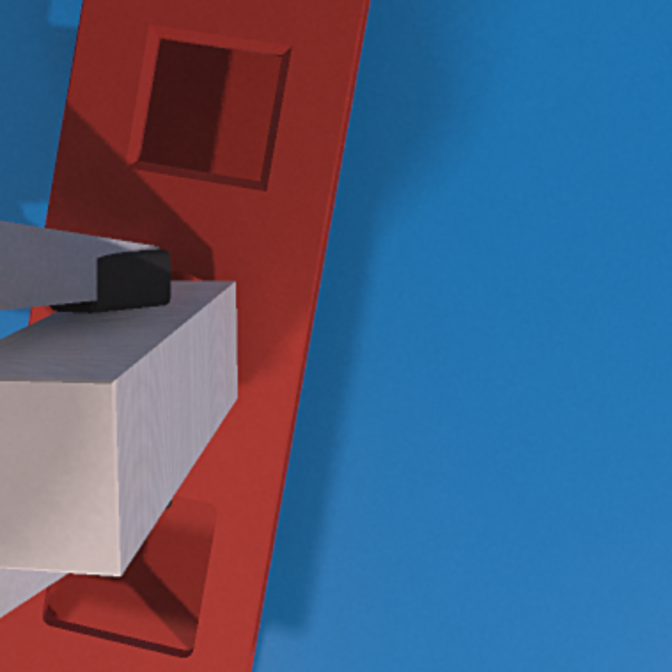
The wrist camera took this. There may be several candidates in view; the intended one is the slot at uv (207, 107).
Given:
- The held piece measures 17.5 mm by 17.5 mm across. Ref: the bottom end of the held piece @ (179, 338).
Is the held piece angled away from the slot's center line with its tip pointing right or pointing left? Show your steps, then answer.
Tip at (179, 338)
50 mm back along its center line: (77, 426)
If it were straight, that would be at (98, 389)
The difference has a component of 21.0 px left
At about 9.43 px/mm, that's 21.0 / 9.43 = 2.2 mm
Its back end leans asin(2.2 / 50) = 3° that way, so its tip points right
=> Right
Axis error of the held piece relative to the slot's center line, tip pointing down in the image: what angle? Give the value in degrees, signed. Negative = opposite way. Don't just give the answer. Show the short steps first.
Tip at (179, 338)
50 mm back along its center line: (77, 426)
If it were straight, that would be at (98, 389)
The difference has a component of 38.5 px down in the image
At about 9.69 px/mm, that's 38.5 / 9.69 = 4.0 mm
Its back end leans asin(4.0 / 50) = 5° that way, so its tip points up in the image
=> -5
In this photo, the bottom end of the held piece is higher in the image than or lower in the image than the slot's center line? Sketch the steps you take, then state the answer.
Tip at (179, 338), slot at (207, 107)
Gap along the axis ≈ 3.0 mm
Pushed straight in, it lands at (182, 336)
Its miss has a component of 228.7 px down in the image
Scale that way ≈ 6.54 px/mm
Offset = 228.7 / 6.54 = 35.0 mm
=> Lower
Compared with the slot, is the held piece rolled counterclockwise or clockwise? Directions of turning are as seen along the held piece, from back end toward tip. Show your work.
Across its tip, its midline runs from (178, 280) to (180, 395)
Matched to the slot, that would run from (188, 281) to (170, 394)
So it's rolled about 10° counterclockwise
=> Counterclockwise
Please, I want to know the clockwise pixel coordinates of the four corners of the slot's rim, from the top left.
(156, 35), (281, 53), (259, 181), (135, 160)
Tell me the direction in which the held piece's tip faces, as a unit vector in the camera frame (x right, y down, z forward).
[0.20, -0.09, 0.98]
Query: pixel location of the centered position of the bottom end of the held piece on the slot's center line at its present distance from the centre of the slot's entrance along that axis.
(204, 105)
